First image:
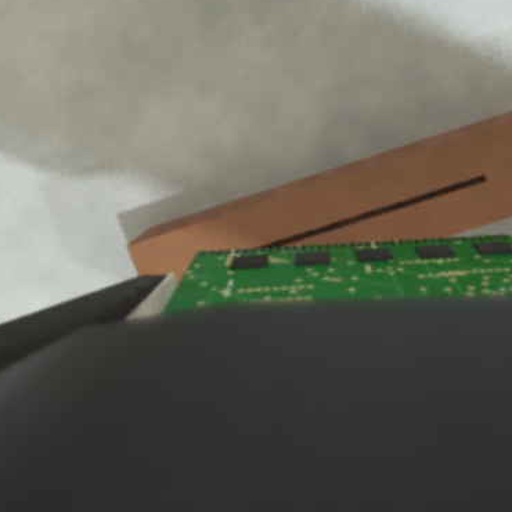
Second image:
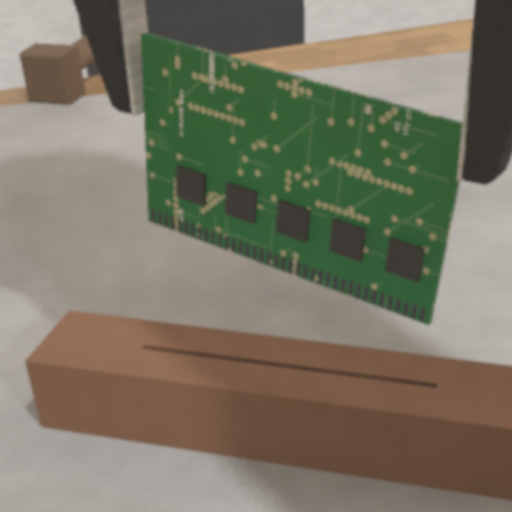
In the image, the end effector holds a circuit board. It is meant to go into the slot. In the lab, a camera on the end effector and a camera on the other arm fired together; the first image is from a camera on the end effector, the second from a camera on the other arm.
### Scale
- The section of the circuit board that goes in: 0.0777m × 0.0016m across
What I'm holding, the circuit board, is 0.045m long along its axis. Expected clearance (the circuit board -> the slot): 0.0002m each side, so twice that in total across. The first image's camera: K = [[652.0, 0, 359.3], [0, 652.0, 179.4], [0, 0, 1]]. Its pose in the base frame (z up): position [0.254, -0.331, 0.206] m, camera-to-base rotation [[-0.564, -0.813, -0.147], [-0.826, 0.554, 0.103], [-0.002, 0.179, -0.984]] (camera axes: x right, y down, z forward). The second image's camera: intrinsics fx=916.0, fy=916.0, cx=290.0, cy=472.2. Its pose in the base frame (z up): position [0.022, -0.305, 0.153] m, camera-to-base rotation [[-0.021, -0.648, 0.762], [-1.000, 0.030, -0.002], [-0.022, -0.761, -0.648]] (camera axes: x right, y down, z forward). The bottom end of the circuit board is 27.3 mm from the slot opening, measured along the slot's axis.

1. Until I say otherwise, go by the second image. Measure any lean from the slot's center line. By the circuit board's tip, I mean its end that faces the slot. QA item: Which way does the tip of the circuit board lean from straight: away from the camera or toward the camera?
The tip leans 2° away from the camera.
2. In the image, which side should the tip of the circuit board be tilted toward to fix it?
Right
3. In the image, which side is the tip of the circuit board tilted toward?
Left
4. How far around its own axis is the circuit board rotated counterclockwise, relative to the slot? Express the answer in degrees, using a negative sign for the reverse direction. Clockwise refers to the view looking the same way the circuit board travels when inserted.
-16
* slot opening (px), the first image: (356, 218)
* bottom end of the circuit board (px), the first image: (356, 245)
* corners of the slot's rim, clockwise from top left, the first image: (233, 254), (480, 176), (482, 182), (235, 260)
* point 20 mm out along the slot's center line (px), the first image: (356, 237)
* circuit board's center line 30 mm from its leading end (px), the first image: (368, 283)
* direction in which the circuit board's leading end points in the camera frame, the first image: [-0.09, -0.16, 0.98]
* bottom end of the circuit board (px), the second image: (281, 269)
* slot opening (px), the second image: (284, 365)
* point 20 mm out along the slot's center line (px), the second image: (282, 296)
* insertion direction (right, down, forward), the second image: [0.02, 0.76, 0.65]
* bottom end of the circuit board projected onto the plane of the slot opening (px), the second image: (284, 365)
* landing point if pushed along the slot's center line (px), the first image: (357, 219)
